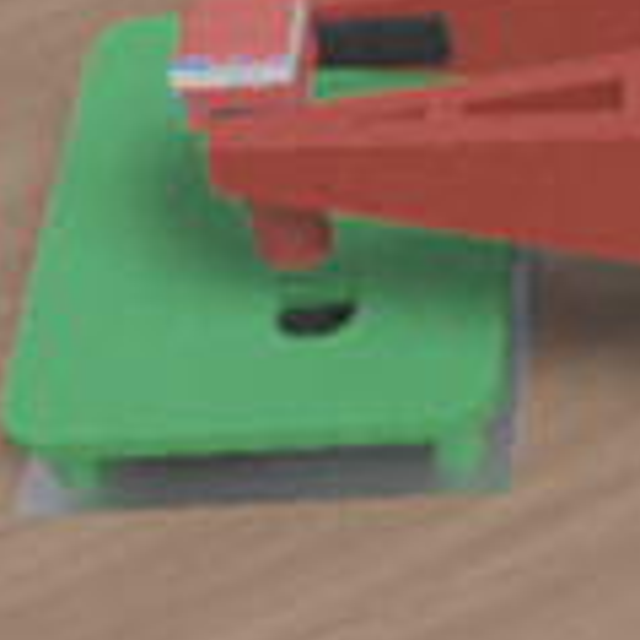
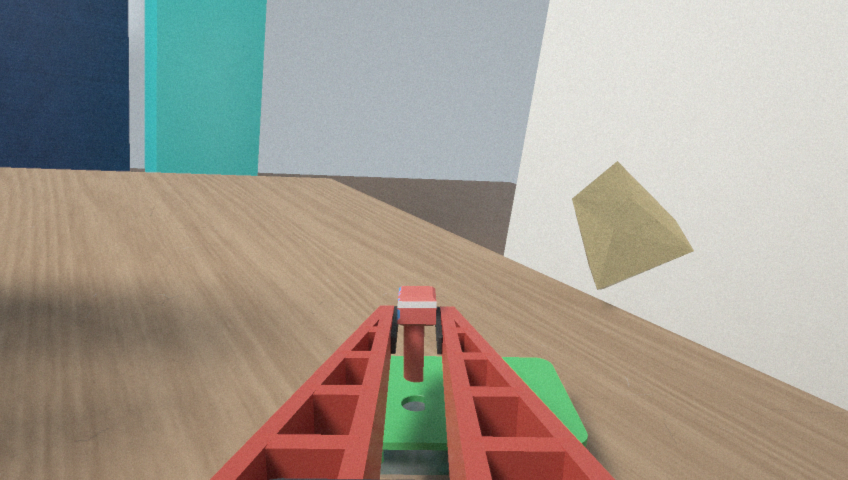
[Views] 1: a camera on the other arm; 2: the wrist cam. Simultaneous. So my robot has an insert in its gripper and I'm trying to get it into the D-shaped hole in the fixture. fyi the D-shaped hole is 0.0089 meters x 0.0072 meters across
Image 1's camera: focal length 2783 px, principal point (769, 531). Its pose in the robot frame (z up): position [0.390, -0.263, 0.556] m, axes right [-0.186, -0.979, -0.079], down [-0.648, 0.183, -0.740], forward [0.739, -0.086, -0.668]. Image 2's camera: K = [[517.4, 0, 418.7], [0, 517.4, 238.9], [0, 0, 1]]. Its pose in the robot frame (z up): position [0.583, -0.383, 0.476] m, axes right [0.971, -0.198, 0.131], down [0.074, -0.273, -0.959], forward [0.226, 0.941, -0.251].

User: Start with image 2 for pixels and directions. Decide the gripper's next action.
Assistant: It's lined up and straight, so push it straight in.
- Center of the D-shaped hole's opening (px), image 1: (314, 307)
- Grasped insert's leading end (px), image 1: (295, 240)
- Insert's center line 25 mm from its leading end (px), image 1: (239, 40)
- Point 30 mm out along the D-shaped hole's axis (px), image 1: (249, 76)
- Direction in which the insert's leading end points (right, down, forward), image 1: [0.08, 0.66, 0.75]
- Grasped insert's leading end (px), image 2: (416, 375)
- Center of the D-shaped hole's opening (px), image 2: (415, 402)
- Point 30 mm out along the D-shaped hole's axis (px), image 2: (416, 312)
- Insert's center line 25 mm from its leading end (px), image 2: (417, 298)
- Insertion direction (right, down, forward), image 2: [-0.01, 0.97, 0.25]
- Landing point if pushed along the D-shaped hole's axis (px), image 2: (415, 402)
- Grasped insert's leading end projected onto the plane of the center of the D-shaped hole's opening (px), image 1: (314, 307)
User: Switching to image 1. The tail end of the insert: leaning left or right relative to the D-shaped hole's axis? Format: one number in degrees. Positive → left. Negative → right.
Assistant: 0
